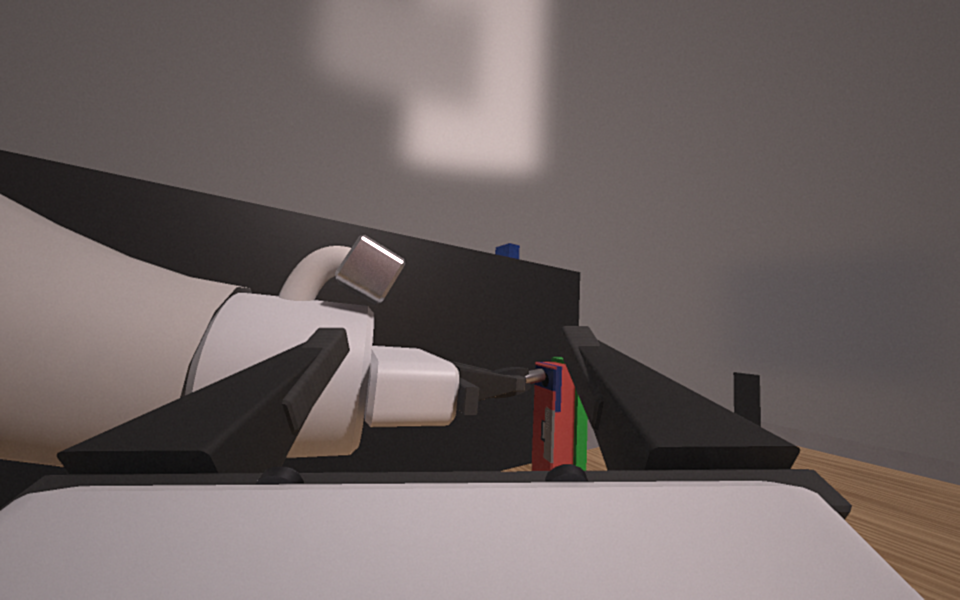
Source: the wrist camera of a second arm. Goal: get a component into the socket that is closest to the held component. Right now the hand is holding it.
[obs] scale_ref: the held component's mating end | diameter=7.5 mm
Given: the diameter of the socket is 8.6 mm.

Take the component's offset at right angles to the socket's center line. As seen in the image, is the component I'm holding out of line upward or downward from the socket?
upward
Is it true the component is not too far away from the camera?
Yes
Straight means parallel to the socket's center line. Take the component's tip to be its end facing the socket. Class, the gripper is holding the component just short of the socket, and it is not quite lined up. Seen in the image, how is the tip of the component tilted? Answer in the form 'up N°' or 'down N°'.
up 10°
